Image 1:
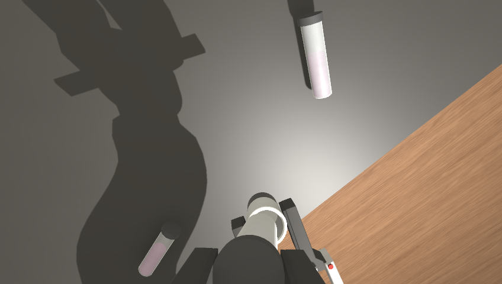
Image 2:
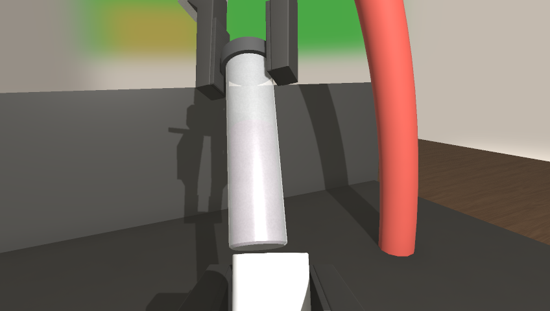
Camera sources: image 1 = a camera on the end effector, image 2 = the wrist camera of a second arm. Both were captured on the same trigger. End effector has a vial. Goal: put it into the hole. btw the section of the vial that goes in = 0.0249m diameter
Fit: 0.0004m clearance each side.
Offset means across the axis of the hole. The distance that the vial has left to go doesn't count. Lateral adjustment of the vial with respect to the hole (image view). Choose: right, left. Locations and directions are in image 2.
Right
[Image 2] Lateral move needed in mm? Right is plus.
5.1 mm
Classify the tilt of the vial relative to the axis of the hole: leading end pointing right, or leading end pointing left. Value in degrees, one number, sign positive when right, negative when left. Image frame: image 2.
3
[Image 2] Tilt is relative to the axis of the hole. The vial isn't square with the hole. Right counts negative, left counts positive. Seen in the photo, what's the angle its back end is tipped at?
3°
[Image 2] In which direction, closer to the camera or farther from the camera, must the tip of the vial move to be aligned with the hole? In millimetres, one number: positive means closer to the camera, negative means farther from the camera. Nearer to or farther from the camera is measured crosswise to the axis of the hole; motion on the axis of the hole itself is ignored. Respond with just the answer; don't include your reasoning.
0.5
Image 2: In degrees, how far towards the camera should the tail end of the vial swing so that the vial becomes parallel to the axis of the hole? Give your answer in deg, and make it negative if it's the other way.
6
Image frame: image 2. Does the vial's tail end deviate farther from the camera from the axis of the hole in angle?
Yes
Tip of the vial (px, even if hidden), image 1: (260, 229)
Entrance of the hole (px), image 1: (266, 226)
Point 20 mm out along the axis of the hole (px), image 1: (268, 234)
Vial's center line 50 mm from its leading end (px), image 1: (256, 245)
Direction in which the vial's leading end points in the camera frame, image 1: [0.10, 0.10, 0.99]
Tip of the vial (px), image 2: (258, 247)
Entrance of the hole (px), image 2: (270, 253)
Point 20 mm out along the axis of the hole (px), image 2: (269, 206)
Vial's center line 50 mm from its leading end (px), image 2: (252, 141)
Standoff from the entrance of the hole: 2.6 mm
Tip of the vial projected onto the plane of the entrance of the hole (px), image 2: (258, 253)
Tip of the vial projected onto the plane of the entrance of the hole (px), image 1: (260, 228)
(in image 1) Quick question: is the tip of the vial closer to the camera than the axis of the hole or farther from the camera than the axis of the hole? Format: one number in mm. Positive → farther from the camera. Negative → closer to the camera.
0.5
